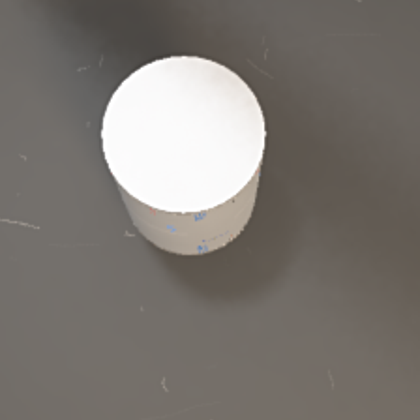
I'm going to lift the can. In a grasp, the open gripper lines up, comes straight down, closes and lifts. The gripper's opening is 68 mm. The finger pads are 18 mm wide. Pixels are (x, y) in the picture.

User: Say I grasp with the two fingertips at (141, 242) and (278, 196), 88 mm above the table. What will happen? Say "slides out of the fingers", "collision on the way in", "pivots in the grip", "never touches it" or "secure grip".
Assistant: slides out of the fingers
